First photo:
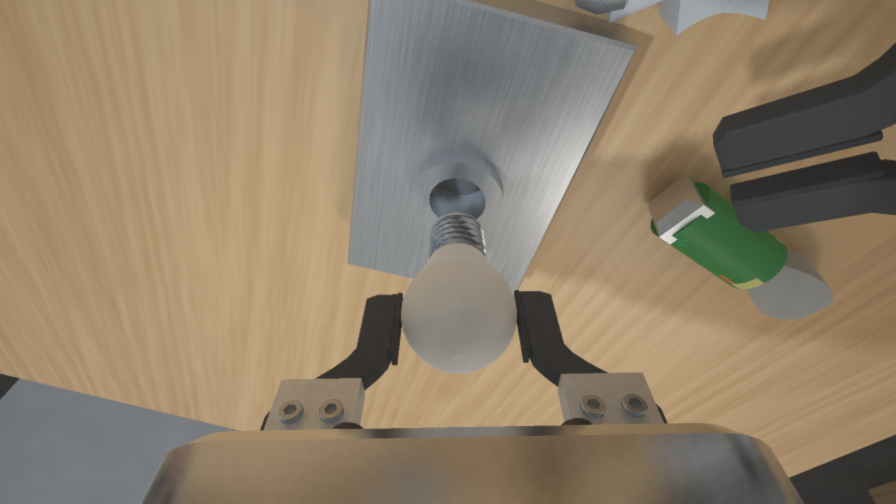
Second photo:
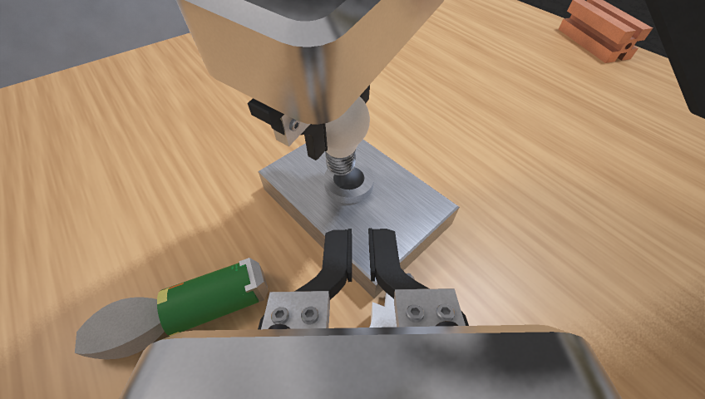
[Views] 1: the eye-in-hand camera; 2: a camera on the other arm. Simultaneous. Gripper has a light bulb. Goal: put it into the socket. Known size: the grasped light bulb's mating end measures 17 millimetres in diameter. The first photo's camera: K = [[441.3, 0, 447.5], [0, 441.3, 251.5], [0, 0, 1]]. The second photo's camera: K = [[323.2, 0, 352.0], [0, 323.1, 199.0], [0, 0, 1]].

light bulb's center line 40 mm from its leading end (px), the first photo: (459, 327)
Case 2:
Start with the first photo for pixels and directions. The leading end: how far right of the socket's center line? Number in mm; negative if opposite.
1.3
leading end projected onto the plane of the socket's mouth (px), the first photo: (459, 214)
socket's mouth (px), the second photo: (348, 177)
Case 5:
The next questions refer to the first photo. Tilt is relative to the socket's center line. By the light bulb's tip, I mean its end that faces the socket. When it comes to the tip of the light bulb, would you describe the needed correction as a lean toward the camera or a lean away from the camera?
Toward
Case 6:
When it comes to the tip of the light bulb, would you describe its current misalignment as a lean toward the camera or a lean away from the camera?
Away
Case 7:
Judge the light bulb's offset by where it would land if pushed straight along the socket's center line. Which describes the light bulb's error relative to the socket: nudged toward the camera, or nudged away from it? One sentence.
It's nudged away from the camera.
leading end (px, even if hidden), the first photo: (456, 232)
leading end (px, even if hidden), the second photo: (340, 164)
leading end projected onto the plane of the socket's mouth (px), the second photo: (341, 174)
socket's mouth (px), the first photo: (457, 202)
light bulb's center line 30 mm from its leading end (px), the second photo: (339, 128)
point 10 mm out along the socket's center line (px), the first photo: (454, 221)
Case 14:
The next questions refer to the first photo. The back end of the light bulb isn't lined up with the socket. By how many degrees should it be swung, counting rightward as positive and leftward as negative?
-5°
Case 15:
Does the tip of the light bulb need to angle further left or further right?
Further right
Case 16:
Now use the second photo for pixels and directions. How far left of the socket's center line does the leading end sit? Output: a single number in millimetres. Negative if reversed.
4.6
